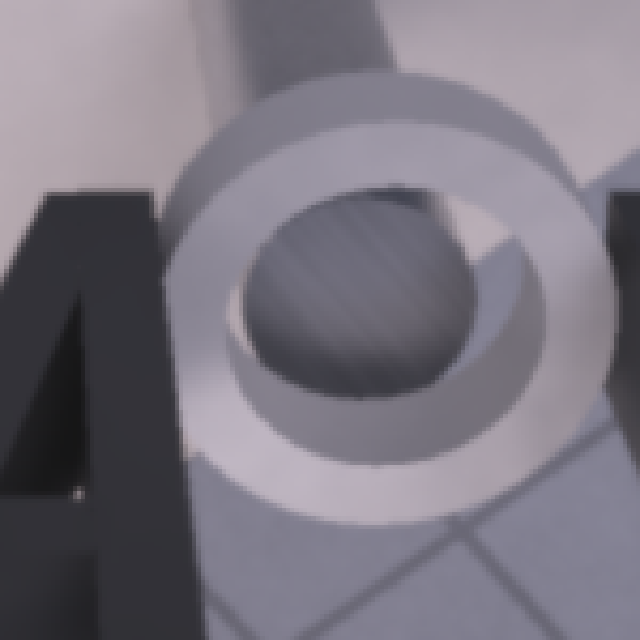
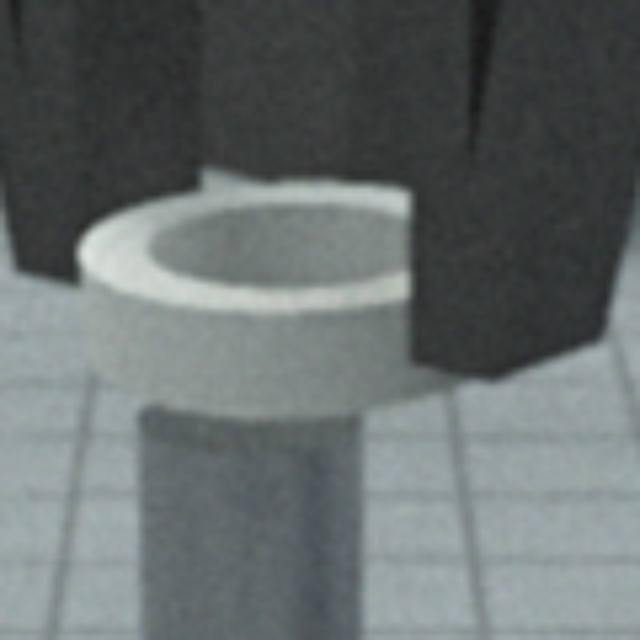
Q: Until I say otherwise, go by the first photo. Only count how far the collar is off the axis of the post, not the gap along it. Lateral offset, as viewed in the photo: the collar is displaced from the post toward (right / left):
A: Right
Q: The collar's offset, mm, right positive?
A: 0.9 mm
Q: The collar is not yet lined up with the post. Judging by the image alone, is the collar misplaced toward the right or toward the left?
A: Toward the right
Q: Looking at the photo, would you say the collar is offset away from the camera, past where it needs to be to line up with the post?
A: No
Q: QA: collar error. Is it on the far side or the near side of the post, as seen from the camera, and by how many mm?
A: Near side, 3.2 mm
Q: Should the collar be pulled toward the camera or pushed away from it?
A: pushed
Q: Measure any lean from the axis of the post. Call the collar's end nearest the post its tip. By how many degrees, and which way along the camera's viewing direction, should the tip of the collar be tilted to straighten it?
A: 3° away from the camera
